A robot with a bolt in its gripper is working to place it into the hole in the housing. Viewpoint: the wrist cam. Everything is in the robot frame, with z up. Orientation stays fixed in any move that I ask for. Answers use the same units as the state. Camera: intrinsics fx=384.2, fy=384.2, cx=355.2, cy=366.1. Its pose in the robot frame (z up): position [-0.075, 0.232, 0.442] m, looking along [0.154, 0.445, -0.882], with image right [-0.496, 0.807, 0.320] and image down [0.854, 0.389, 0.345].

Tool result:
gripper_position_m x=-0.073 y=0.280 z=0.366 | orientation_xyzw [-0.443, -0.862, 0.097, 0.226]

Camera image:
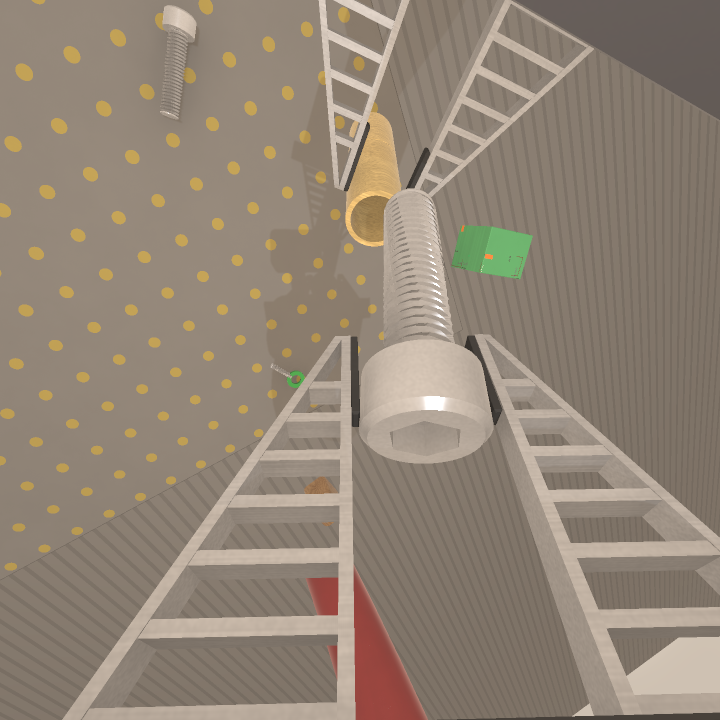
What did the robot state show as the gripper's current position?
x=-0.073 y=0.280 z=0.366
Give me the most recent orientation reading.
[-0.443, -0.862, 0.097, 0.226]
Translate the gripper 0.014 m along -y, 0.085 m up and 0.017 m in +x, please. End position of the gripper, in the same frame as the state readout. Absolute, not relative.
x=-0.056 y=0.266 z=0.451
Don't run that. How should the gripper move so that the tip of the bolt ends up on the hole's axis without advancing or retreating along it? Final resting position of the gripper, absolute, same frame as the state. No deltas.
x=-0.062 y=0.278 z=0.358
